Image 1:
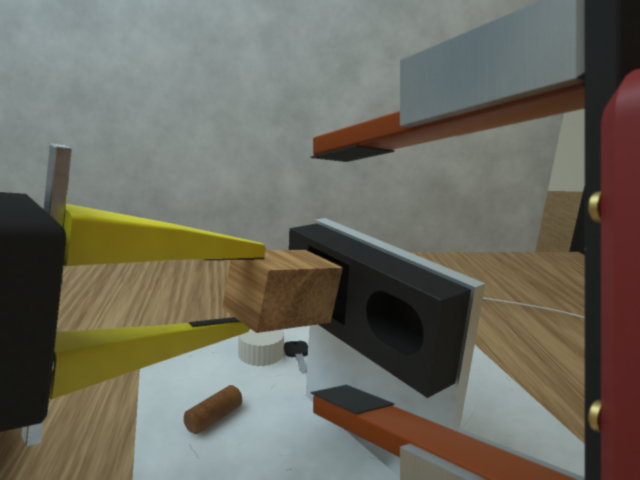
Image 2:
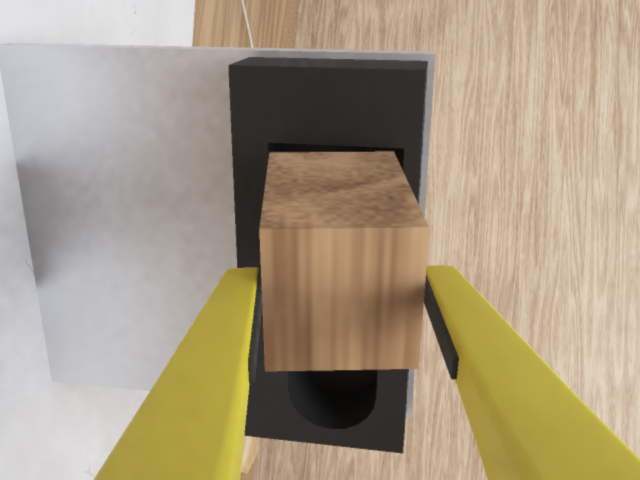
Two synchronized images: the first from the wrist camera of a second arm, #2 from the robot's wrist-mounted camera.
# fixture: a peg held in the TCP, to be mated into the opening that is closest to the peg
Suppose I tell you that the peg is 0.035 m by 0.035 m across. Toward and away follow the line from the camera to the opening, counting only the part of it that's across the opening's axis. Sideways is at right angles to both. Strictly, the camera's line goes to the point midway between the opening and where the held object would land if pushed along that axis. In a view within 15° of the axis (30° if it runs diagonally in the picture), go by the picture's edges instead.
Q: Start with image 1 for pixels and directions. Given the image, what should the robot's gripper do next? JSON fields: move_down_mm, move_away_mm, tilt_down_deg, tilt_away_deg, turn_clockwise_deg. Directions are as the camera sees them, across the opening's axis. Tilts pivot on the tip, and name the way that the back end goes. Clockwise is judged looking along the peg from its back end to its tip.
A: {"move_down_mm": 0.9, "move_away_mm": -1.8, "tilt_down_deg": 8, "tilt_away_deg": 8, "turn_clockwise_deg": 0}
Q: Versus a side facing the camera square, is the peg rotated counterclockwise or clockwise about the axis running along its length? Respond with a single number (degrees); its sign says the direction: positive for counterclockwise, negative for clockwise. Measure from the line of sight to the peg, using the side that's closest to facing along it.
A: -23
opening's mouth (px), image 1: (326, 284)
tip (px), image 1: (317, 285)
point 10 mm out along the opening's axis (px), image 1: (313, 287)
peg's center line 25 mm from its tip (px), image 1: (286, 287)
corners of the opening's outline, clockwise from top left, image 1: (308, 244), (349, 265), (344, 326), (305, 301)
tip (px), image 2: (331, 210)
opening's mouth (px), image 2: (334, 210)
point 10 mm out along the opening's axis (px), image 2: (329, 221)
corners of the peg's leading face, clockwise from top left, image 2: (269, 152), (393, 151), (388, 263), (272, 264)
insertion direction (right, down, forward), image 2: [0.16, -0.35, 0.92]
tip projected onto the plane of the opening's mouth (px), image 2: (333, 204)
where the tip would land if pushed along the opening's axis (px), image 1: (324, 283)
